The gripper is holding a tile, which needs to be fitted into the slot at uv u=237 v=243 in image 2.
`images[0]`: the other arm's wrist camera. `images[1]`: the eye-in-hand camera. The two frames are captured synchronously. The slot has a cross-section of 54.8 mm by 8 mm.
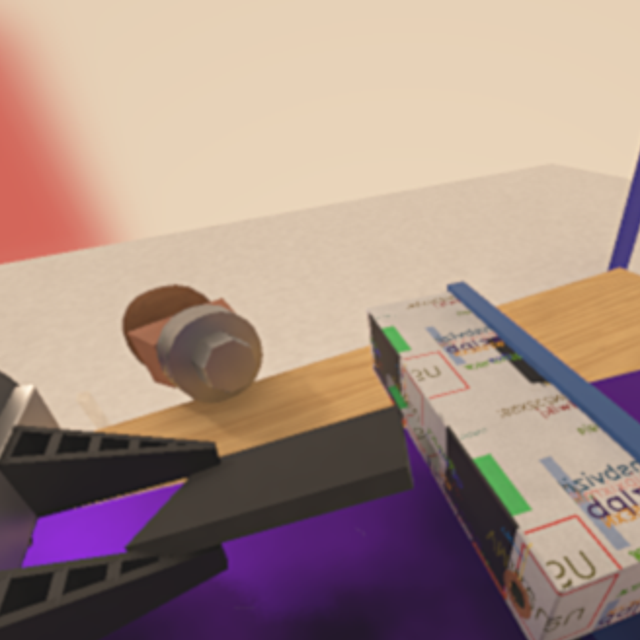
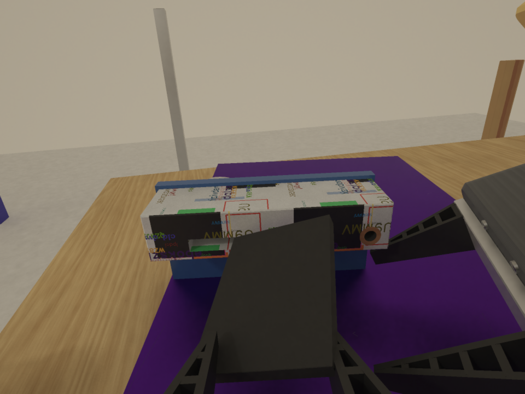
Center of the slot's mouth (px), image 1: x=410, y=417
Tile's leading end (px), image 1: x=404, y=438
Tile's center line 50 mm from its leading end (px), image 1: x=246, y=484
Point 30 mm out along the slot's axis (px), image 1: x=328, y=438
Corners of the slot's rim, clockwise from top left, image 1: x=386, y=370, x=439, y=456, x=439, y=474, x=387, y=387
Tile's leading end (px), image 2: x=281, y=230
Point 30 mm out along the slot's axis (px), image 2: x=234, y=277
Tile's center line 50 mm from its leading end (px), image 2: x=267, y=315
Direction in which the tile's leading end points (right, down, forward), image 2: [0.15, -0.58, 0.80]
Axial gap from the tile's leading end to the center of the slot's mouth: 10.2 mm
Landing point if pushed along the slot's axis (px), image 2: x=280, y=221
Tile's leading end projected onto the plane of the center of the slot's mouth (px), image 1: x=436, y=430
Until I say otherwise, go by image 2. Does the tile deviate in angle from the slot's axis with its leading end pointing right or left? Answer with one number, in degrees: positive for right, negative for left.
10
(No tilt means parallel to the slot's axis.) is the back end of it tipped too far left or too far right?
left
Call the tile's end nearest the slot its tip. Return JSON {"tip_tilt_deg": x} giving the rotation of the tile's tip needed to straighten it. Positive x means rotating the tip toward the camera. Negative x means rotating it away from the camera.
{"tip_tilt_deg": -12}
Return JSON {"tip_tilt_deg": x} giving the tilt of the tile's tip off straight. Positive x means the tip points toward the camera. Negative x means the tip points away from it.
{"tip_tilt_deg": 12}
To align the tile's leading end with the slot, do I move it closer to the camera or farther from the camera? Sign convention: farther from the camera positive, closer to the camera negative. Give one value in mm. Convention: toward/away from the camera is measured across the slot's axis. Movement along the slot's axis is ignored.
13.5
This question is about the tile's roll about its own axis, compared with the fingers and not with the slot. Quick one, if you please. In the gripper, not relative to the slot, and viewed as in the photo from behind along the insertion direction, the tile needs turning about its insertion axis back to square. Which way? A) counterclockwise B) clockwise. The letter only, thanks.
B
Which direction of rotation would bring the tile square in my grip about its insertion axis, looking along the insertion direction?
Clockwise
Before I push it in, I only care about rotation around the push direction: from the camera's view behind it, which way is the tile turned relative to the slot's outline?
Counterclockwise
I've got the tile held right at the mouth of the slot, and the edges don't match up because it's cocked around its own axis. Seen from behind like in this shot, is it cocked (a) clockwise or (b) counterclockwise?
b
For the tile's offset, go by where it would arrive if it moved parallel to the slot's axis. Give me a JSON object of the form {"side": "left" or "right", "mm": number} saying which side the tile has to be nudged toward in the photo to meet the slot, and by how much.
{"side": "left", "mm": 24.1}
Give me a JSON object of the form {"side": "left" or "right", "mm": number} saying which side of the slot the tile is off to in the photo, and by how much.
{"side": "right", "mm": 24.1}
